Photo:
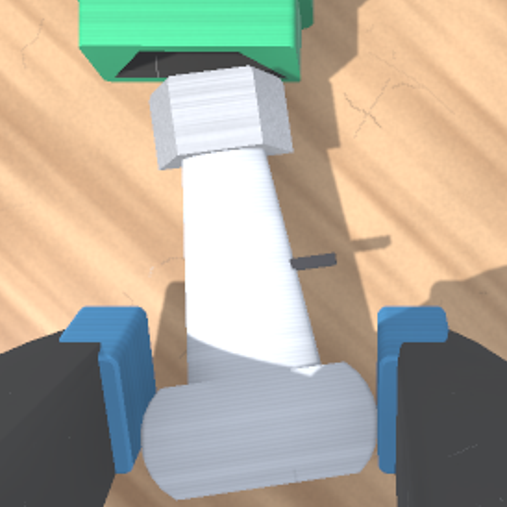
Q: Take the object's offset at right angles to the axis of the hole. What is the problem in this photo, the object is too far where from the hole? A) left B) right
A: B
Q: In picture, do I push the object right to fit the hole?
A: No
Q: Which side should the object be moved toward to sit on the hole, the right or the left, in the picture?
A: left
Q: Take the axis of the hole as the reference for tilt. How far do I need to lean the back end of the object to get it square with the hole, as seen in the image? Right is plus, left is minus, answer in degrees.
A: -8°
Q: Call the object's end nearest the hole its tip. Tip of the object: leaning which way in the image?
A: Left
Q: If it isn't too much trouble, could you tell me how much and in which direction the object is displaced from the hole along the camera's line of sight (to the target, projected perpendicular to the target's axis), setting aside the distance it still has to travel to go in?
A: 5.1 mm toward the camera
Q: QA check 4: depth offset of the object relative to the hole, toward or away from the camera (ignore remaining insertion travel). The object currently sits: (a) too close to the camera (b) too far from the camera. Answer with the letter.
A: a
